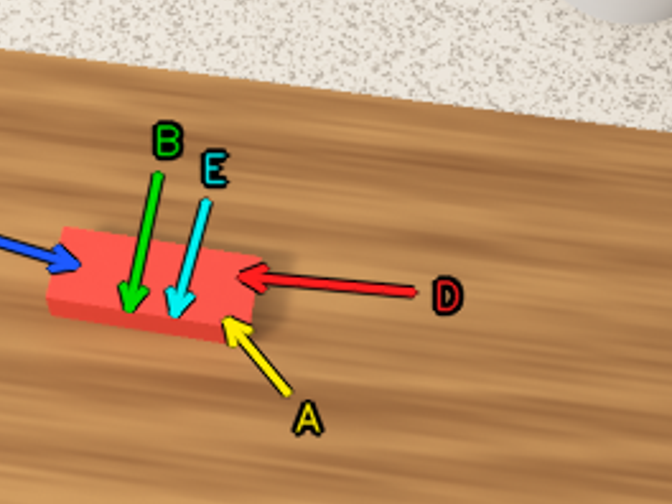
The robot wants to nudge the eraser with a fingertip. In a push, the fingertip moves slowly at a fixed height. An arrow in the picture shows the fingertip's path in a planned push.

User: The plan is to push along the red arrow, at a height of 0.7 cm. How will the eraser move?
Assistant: It slides along with almost no turn.
